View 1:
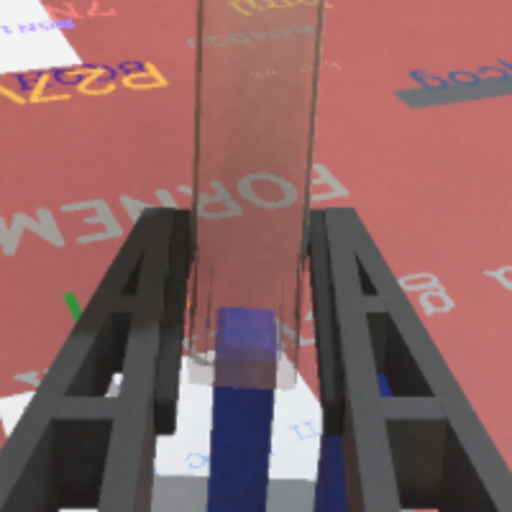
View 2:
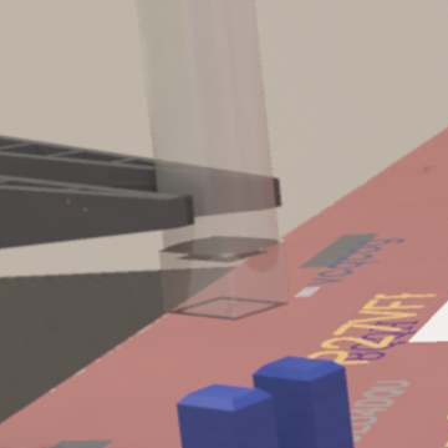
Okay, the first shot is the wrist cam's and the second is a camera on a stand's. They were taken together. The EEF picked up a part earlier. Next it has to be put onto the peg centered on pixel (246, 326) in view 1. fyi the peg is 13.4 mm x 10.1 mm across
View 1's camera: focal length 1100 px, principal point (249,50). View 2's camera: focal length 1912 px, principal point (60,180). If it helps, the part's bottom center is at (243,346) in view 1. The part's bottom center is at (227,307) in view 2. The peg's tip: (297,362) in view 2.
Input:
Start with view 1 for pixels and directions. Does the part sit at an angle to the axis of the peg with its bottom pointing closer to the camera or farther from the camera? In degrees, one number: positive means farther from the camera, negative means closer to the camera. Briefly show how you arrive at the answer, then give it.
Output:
If it were straight, the part would be seen about 52° from end-on
It's seen about 52° from end-on
Its rear end leans 52 - 52 = 0°
So: 0
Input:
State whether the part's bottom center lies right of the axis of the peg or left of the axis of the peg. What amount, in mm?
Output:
0.3 mm left
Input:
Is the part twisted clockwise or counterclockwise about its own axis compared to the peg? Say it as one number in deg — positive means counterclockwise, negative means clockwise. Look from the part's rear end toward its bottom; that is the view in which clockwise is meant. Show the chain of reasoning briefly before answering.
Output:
Across its bottom, its midline runs from (191,344) to (295,349)
Matched to the peg, that would run from (191,345) to (295,348)
So it's rolled about 2° clockwise
So: -2
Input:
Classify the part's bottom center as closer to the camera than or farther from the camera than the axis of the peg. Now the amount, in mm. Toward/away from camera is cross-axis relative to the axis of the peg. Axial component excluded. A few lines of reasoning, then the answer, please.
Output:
View 1: bottom at (243,346), peg at (246,326)
View 2: bottom at (227,307), peg at (297,362)
Let g be the gap along the axis, d the offset away from view 1's camera, and s the offset to the right in view 1
s ≈ -0.3 mm
In view 1 it looks -2.9 mm out along the axis: 0.8 g + 0.6 d = -2.9
In view 2 it looks 11.3 mm out along the axis: 0.97 g - 0.17 d - 0.17 s = 11.3
Solving: g = 8.7 mm, d = -16.5 mm
So: 16.5 mm closer
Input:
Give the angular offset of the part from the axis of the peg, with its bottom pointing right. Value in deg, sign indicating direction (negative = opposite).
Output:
+1
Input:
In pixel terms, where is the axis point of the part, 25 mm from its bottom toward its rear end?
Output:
(250,201)
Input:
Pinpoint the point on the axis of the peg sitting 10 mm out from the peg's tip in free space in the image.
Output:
(250,276)
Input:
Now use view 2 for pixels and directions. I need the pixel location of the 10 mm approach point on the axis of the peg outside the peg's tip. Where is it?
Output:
(291,308)
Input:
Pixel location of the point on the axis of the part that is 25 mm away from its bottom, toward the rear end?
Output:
(213,174)
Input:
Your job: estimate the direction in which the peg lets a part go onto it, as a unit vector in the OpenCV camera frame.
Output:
[0.13, 0.98, 0.13]
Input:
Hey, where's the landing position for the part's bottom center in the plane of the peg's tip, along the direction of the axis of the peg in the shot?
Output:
(233,353)
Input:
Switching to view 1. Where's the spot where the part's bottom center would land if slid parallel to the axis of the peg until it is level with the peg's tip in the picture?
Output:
(240,393)
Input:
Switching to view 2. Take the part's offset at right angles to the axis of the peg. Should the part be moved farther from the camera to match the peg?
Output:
No
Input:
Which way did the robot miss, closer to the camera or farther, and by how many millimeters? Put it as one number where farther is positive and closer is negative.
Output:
+11.9 mm
